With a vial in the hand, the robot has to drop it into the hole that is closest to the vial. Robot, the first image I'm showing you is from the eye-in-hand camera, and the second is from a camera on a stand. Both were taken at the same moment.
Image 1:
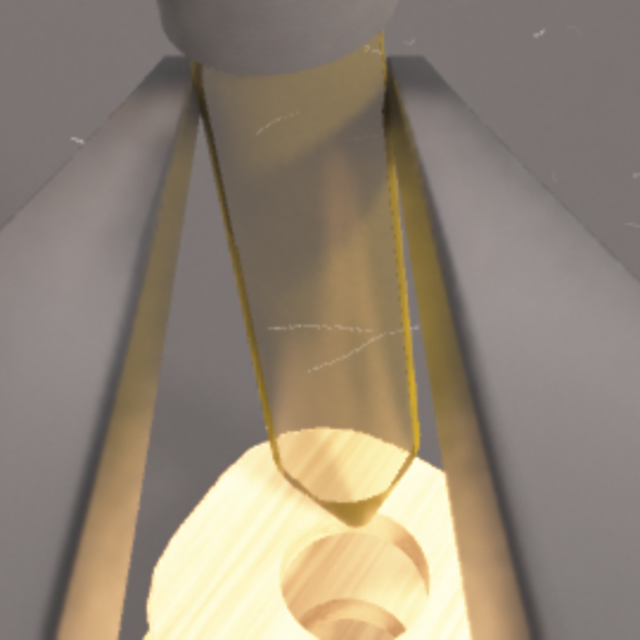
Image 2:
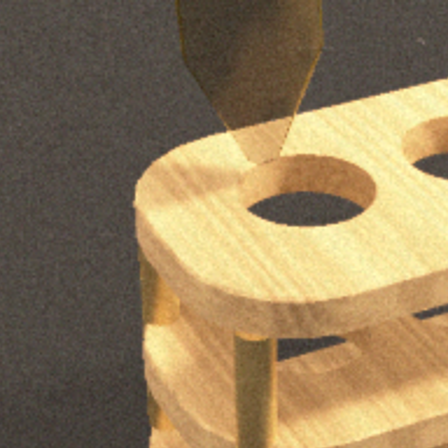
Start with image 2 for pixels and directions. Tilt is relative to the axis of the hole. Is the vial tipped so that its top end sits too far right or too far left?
left
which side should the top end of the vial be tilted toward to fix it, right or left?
right
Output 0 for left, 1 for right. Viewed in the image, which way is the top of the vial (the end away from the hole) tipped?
0
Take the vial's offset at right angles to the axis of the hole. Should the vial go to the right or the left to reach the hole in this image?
The right
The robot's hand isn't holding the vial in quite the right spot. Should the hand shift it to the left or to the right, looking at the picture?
It should shift it to the right.
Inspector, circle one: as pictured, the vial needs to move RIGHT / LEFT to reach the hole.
Right
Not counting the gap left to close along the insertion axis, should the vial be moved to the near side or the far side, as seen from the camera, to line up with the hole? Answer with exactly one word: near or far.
near
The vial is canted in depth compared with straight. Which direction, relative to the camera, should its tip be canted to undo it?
Toward the camera
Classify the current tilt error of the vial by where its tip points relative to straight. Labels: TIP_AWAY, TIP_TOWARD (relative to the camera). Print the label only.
TIP_AWAY
